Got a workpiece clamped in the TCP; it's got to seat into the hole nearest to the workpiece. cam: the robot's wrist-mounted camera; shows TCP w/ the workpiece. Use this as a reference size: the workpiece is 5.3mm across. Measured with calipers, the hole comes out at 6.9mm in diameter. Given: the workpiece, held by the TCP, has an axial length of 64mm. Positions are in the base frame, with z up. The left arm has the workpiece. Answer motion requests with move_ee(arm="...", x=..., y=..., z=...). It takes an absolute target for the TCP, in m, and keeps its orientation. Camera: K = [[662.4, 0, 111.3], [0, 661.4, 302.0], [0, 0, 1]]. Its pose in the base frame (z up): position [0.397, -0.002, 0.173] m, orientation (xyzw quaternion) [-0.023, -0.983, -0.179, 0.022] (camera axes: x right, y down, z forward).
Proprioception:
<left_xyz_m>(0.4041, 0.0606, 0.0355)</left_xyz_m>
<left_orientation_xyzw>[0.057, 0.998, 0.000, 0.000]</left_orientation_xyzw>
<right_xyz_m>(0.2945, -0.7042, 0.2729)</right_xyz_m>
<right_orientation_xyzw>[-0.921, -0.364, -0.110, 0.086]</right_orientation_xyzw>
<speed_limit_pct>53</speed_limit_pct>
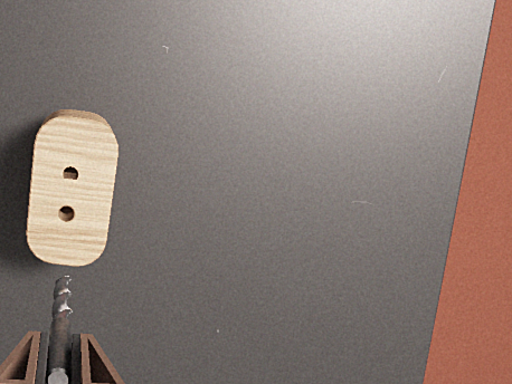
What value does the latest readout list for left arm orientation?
[0.057, 0.998, 0.000, 0.000]
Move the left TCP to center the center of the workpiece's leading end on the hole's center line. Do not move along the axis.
move_ee(arm="left", x=0.4044, y=0.0605, z=0.0355)
